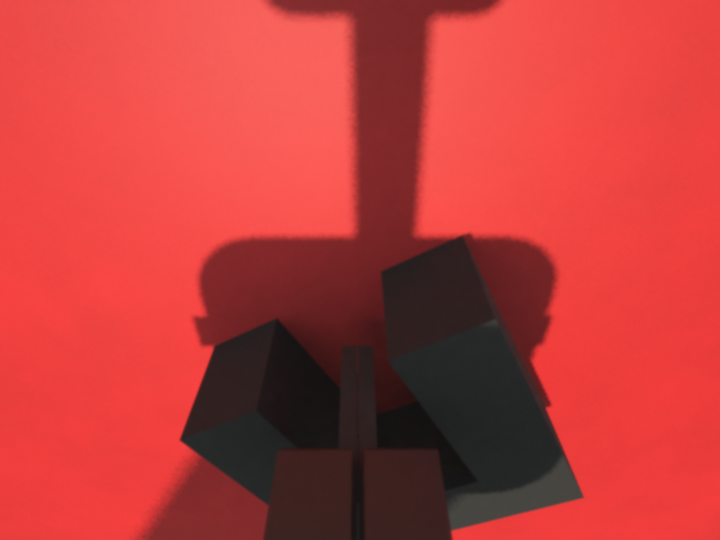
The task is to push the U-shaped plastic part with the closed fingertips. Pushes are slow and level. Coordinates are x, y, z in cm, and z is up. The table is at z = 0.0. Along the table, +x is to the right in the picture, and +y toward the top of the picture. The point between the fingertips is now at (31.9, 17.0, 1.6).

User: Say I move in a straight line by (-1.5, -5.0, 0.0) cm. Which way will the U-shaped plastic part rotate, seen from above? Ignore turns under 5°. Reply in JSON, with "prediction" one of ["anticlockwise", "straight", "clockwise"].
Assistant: {"prediction": "anticlockwise"}

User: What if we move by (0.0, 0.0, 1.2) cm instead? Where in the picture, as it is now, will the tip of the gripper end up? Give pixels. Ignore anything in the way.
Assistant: (357, 412)
